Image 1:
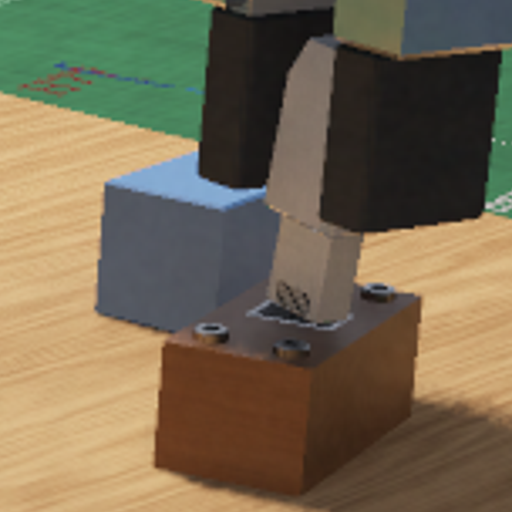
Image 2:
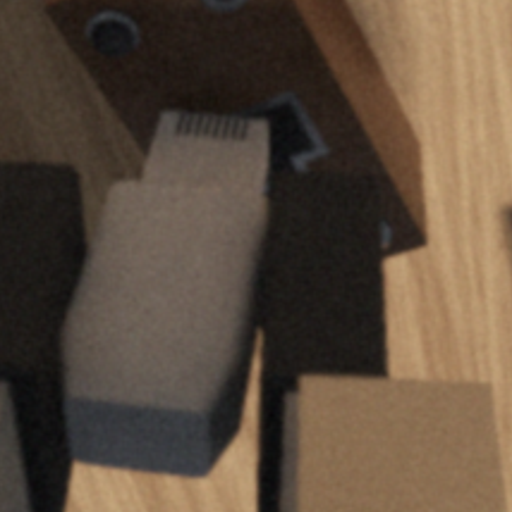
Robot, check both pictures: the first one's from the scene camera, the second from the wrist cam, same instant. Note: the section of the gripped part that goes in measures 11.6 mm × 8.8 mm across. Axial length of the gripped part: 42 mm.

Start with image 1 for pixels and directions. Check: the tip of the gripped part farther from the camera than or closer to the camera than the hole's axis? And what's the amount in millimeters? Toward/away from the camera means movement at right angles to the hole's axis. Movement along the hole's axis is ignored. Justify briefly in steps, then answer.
Image 1: tip at (306, 309), hole at (299, 315)
Image 2: tip at (216, 138), hole at (253, 143)
Let g be the gap along the axis, d the offset away from image 1's camera, and s the offset to the right in image 1
s ≈ 1.0 mm
In image 1 it looks 1.0 mm out along the axis: 0.96 g + 0.28 d = 1.0
In image 2 it looks -4.2 mm across the axis (right is positive): 0.78 d - 0.63 s = -4.2
Solving: g = 2.4 mm, d = -4.6 mm
Final answer: 4.6 mm closer
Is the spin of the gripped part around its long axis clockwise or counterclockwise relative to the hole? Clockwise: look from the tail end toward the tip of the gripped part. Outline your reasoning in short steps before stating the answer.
Across its tip, its midline runs from (284, 312) to (328, 307)
Matched to the hole, that would run from (295, 316) to (317, 303)
So it's rolled about 28° clockwise
Final answer: clockwise
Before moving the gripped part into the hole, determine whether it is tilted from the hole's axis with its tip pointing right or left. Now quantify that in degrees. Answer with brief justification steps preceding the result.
Tip at (306, 309)
10 mm back along its center line: (318, 249)
If it were straight, that would be at (312, 247)
The difference has a component of 6.2 px right
At about 6.6 px/mm, that's 6.2 / 6.6 = 0.9 mm
Its tail end leans asin(0.9 / 10) = 5° that way, so its tip points left
Final answer: 5 deg left
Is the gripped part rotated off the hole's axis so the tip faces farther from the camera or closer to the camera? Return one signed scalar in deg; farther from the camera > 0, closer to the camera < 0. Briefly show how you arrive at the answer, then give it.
If it were straight, the gripped part would be seen about 74° from end-on
It's seen about 71° from end-on
Its tail end leans 74 - 71 = 3° closer to the camera, so its tip points farther from the camera
Final answer: +3
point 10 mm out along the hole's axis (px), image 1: (305, 254)
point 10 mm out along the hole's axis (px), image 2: (249, 199)
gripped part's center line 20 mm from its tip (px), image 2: (183, 263)
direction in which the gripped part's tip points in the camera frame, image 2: [0.15, -0.69, 0.71]
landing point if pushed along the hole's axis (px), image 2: (217, 125)
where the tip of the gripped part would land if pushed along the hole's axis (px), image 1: (305, 324)
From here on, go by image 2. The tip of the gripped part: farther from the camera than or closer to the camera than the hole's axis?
closer
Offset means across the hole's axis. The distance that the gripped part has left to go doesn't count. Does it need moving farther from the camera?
Yes.
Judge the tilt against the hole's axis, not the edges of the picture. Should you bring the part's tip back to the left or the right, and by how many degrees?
The left, 5°
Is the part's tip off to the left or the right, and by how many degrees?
The right, 5°
